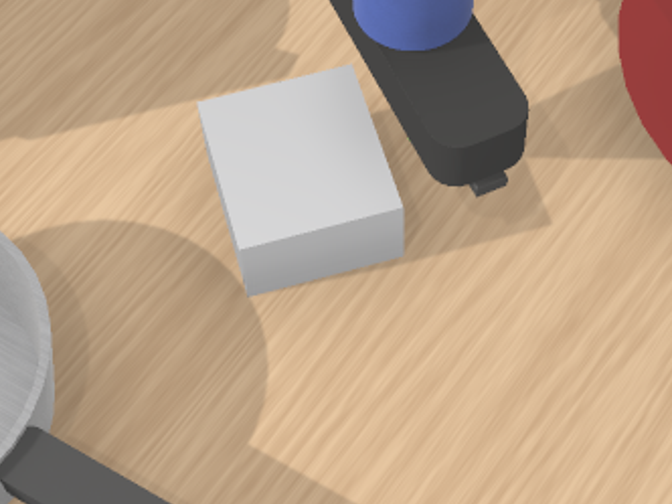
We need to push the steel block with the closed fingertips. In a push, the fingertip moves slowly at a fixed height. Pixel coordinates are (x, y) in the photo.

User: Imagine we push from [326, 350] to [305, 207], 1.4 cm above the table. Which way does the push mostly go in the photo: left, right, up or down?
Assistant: up

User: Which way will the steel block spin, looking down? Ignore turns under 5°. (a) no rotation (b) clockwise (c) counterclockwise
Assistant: a
